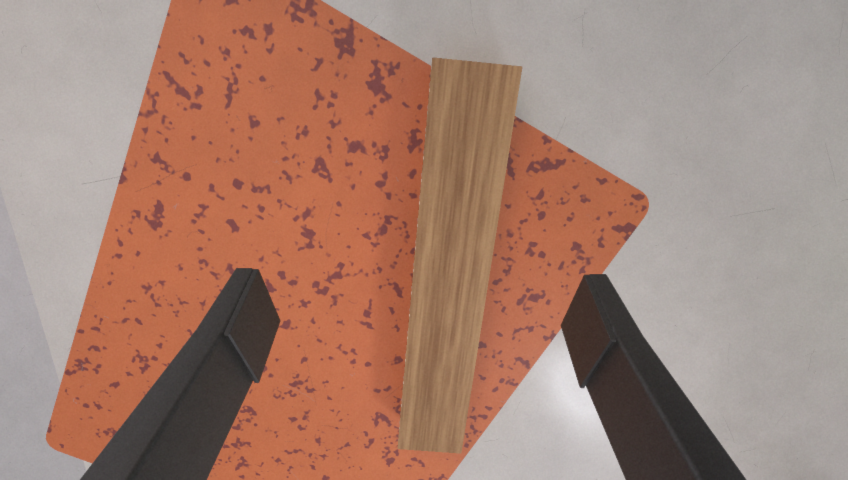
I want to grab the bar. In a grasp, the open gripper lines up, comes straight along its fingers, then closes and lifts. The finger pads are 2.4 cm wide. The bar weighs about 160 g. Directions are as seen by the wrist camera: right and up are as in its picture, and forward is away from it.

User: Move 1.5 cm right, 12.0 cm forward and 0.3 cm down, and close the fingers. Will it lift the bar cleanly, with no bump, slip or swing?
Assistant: Yes

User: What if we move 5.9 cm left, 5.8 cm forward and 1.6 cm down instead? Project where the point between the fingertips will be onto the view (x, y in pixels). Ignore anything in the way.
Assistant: (290, 313)

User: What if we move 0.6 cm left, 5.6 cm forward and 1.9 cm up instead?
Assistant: (407, 235)

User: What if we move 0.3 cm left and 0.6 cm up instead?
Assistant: (410, 276)

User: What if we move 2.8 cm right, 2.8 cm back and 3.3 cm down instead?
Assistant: (548, 474)

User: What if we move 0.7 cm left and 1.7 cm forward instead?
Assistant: (400, 290)

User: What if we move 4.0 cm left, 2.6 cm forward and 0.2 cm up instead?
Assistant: (311, 280)

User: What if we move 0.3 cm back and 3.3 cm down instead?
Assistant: (421, 417)

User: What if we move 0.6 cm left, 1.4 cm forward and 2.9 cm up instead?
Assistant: (404, 204)
